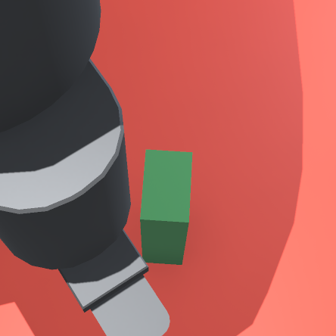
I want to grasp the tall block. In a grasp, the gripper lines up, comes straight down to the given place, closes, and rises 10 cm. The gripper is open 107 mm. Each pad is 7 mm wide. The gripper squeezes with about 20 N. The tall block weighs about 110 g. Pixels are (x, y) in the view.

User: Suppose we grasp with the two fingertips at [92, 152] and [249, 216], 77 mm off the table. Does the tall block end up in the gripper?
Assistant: Yes.
